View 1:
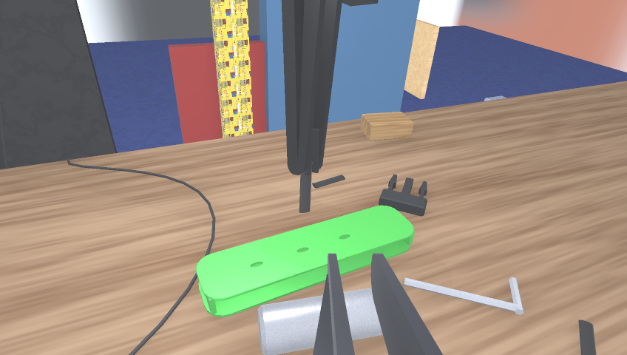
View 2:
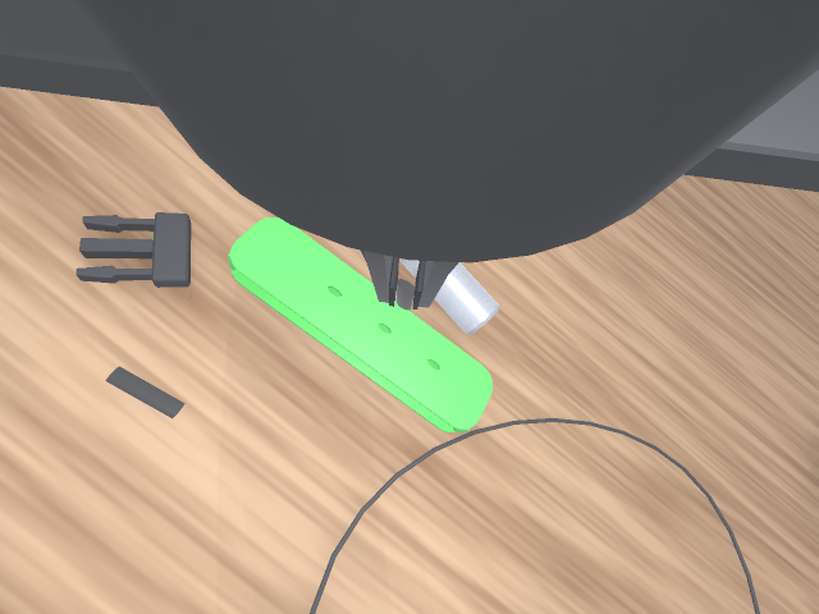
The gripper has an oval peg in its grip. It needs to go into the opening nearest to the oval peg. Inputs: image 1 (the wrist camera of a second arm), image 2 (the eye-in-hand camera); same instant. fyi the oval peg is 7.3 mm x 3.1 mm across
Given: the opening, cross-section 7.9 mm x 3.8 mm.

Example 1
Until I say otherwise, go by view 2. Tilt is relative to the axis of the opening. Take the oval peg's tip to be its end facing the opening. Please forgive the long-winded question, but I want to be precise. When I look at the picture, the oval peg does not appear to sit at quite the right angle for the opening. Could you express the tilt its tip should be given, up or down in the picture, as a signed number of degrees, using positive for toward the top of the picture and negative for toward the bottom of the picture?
-10°

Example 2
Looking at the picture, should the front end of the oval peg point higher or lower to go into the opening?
lower

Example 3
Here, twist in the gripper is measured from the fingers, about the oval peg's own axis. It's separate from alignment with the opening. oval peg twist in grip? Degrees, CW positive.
+24°

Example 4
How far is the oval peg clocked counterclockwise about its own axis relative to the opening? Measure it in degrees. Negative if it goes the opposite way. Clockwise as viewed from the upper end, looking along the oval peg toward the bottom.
+3

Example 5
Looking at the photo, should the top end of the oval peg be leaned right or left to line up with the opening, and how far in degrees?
Right, 17°

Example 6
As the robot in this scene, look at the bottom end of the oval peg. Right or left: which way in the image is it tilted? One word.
right

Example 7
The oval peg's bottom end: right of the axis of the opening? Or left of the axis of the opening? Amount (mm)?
0 mm

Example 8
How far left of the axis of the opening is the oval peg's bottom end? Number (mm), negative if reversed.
0
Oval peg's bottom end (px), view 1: (304, 211)
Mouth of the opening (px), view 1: (302, 249)
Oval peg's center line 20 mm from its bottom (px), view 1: (305, 178)
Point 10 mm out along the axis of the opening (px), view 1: (303, 237)
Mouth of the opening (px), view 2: (384, 328)
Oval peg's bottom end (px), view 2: (403, 305)
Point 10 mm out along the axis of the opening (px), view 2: (390, 321)
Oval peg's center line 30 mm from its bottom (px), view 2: (406, 285)
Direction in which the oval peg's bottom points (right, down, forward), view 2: [-0.04, 0.23, 0.97]
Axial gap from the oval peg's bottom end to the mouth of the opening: 30 mm
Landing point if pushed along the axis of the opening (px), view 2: (384, 328)
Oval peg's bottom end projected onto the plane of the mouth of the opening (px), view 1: (303, 249)
